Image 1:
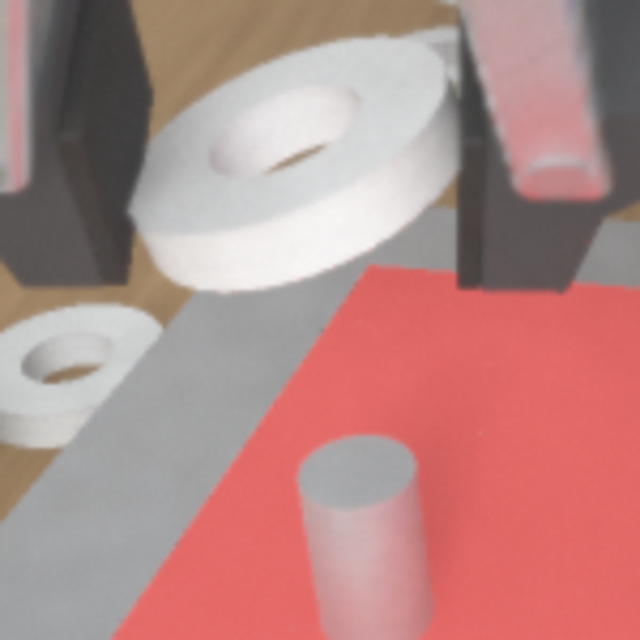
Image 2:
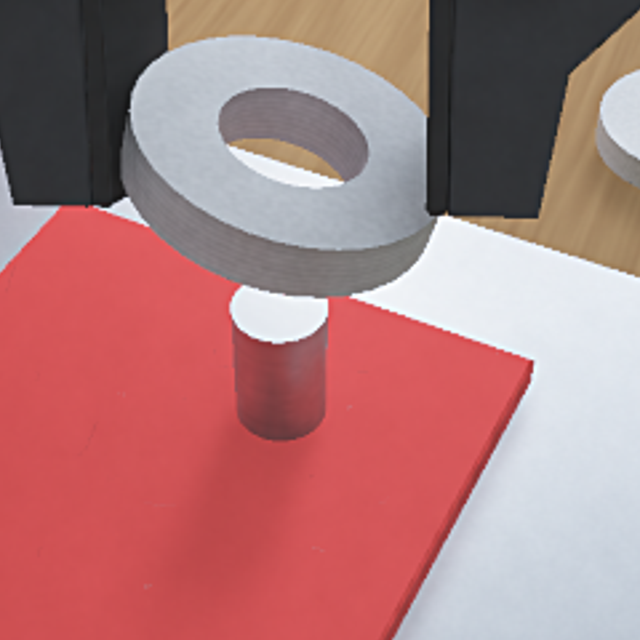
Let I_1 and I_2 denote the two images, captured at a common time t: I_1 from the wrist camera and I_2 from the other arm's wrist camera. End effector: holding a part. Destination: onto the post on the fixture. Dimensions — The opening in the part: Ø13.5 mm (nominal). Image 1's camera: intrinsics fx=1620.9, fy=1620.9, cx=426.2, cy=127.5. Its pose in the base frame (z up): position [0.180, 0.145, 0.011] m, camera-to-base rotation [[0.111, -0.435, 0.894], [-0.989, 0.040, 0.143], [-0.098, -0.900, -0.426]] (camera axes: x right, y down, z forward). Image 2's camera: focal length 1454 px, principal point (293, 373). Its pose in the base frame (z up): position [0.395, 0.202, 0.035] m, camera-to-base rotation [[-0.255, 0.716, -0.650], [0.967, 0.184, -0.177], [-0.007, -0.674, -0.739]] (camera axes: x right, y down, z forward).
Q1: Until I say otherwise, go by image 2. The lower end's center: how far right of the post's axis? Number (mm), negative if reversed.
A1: 0.1
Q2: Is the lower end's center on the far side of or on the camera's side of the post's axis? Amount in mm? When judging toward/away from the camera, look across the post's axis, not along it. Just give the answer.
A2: 8.4 mm to the camera's side
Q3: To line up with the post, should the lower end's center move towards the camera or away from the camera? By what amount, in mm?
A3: 8.4 mm away
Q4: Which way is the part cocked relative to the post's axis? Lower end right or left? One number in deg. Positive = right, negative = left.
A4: -15
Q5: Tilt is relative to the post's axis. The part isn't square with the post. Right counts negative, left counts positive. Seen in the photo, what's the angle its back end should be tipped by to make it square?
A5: 15°
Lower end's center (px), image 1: (310, 185)
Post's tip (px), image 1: (356, 471)
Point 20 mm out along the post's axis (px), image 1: (327, 270)
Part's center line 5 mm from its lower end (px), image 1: (287, 137)
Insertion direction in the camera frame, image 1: [0.10, 0.90, 0.43]
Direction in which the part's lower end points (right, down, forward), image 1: [0.34, 0.82, 0.45]
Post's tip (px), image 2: (279, 307)
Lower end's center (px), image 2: (278, 186)
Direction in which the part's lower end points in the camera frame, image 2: [-0.25, 0.67, 0.70]
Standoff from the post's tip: 23.6 mm
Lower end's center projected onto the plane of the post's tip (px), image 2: (281, 365)
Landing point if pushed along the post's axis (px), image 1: (343, 416)
